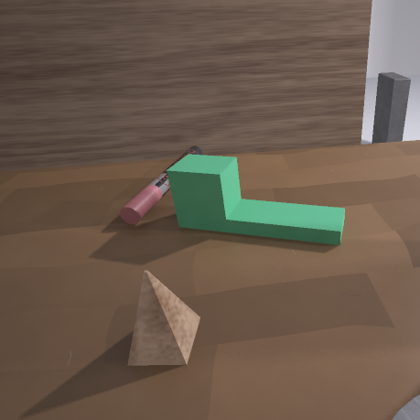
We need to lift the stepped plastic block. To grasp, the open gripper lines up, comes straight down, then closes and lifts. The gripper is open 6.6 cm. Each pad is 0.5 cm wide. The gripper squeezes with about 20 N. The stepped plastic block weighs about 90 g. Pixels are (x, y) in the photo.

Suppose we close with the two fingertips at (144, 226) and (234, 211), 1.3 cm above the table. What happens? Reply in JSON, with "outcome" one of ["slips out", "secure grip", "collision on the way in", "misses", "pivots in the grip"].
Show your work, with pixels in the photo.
Way in: a finger hits the stepped plastic block at (228, 165).
Answer: {"outcome": "collision on the way in"}
